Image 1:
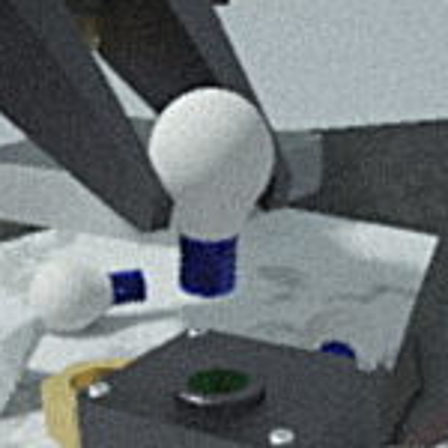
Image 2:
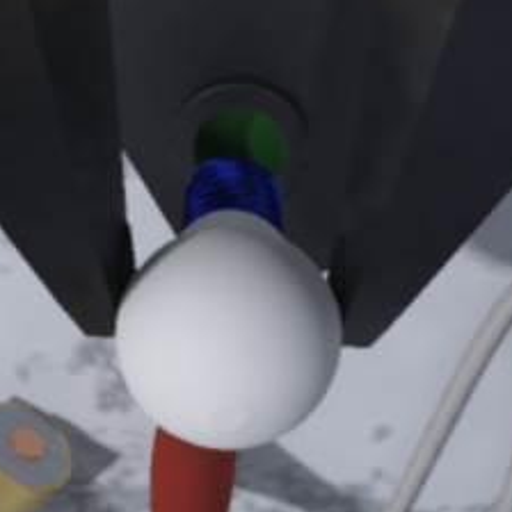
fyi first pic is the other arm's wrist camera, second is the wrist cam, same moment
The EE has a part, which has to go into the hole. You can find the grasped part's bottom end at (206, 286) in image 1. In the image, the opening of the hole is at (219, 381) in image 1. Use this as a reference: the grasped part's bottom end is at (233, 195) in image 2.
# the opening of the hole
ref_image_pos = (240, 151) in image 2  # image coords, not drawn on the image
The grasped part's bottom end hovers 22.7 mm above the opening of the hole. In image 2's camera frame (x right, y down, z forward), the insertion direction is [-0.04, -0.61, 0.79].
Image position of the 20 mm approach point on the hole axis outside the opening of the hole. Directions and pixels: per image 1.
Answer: (217, 301)
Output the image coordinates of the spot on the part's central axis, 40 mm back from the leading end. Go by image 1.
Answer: (213, 109)
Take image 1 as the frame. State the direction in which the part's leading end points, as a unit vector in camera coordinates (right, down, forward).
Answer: [-0.03, 0.84, 0.55]
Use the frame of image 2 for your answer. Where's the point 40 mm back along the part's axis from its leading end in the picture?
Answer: (228, 395)
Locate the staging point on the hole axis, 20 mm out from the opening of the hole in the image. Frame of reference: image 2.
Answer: (238, 209)
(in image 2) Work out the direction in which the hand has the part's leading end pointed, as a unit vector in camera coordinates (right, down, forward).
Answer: [-0.05, -0.68, 0.73]
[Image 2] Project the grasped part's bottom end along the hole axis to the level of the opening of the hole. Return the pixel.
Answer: (236, 130)
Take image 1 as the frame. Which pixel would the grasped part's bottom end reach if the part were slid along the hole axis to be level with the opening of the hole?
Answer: (208, 376)
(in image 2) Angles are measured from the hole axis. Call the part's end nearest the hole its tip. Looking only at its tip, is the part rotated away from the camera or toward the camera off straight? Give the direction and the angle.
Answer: Toward the camera, 6°
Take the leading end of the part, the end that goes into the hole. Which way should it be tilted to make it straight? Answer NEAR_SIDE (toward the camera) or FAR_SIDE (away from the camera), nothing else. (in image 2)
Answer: FAR_SIDE
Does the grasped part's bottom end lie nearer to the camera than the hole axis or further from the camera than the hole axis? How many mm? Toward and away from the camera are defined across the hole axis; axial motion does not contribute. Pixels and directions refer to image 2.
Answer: nearer, 3.6 mm
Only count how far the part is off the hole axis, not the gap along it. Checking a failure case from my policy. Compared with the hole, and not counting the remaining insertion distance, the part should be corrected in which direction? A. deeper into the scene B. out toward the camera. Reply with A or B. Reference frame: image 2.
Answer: A
